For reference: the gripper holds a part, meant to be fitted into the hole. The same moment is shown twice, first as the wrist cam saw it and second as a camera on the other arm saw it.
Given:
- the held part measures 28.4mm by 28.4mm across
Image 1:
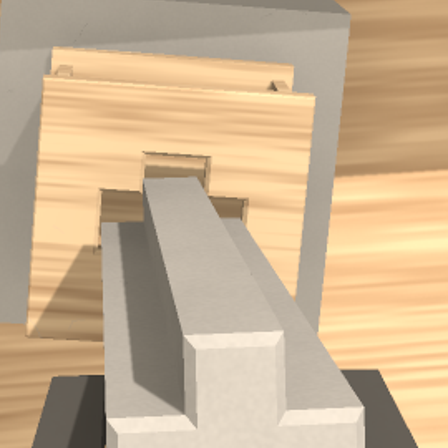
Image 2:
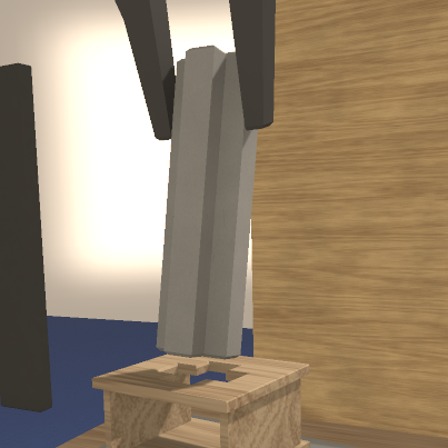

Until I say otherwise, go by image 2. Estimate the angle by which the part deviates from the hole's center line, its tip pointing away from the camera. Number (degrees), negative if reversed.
-7

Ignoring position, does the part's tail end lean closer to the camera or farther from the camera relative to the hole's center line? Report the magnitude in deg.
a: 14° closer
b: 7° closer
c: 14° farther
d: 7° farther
d

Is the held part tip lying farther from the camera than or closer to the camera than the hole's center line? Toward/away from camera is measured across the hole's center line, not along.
Closer

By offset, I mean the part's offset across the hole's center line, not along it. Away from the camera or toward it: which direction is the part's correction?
Away from the camera.

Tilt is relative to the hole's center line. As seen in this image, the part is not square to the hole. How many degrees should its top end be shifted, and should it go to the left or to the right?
6 degrees, to the left

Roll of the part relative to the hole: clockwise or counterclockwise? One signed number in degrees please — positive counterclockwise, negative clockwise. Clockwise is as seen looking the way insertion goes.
6
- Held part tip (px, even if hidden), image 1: (170, 246)
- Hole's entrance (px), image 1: (170, 226)
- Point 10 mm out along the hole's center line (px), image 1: (172, 244)
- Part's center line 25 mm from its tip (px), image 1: (180, 277)
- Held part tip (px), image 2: (197, 354)
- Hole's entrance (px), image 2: (200, 372)
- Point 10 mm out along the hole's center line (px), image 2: (200, 345)
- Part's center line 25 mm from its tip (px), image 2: (202, 285)
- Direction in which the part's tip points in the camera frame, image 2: [-0.07, 1.00, 0.04]
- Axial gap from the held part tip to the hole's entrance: 0.69 cm
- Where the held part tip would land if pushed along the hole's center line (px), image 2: (198, 372)
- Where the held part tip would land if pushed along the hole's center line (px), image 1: (169, 233)
